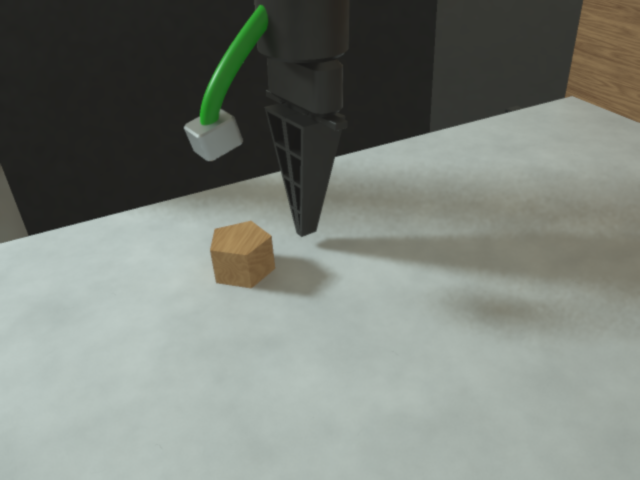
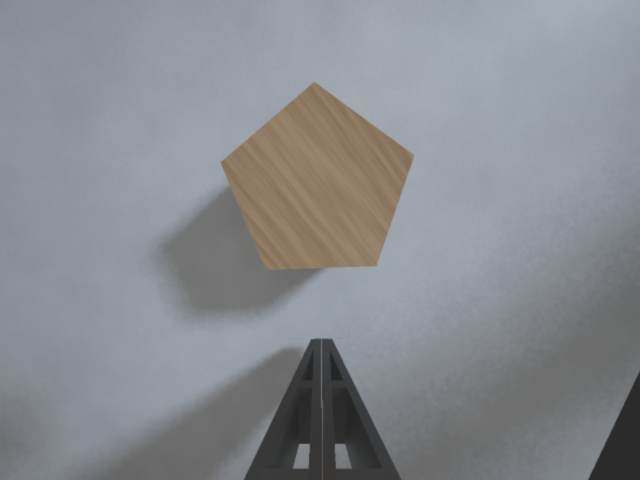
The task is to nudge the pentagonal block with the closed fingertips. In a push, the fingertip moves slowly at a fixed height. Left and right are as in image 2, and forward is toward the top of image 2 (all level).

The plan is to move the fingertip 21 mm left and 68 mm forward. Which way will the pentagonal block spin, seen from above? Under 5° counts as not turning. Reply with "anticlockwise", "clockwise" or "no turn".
clockwise
